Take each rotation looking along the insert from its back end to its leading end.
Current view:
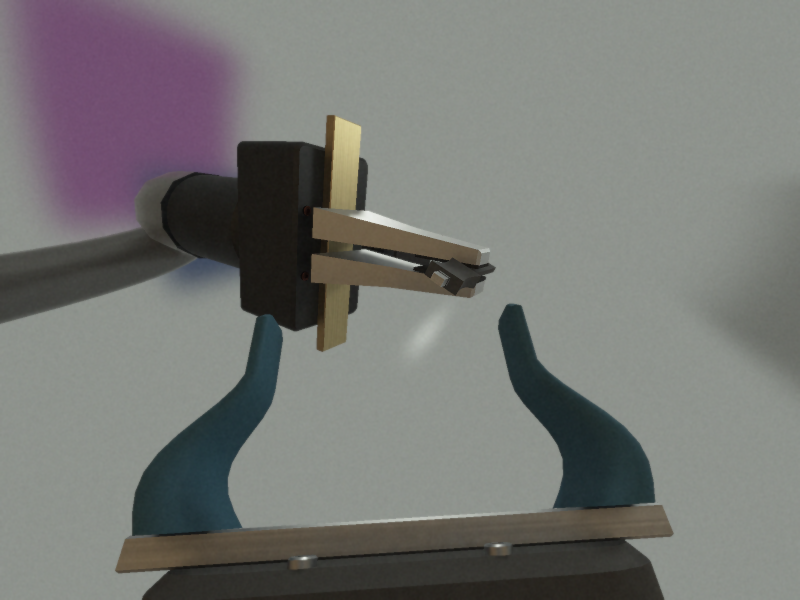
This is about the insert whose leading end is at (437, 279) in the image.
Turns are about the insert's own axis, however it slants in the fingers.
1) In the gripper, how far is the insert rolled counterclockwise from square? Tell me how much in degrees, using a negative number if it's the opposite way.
21

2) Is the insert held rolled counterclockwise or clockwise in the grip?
counterclockwise
